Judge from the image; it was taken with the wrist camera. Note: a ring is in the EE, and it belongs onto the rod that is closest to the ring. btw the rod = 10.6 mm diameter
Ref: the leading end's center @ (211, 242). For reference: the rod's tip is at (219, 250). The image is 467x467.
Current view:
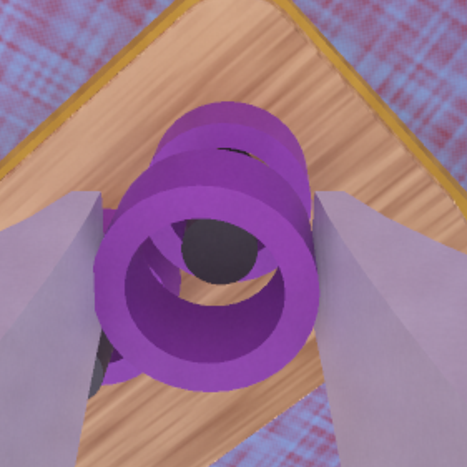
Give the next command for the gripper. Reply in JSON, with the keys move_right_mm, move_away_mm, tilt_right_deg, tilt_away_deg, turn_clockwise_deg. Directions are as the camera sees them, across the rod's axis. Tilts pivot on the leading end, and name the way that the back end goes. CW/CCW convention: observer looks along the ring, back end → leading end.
{"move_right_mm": 1.2, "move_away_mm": 1.8, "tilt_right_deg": 0, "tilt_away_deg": 0, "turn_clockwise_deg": 0}
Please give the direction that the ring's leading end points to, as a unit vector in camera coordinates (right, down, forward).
[0.08, -0.24, 0.97]
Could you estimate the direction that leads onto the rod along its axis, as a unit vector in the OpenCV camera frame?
[0.08, -0.23, 0.97]
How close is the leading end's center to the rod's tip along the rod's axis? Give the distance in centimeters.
0.18 cm
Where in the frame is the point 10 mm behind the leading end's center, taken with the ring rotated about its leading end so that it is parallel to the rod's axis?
(205, 280)
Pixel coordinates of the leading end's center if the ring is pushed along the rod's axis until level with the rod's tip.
(212, 236)
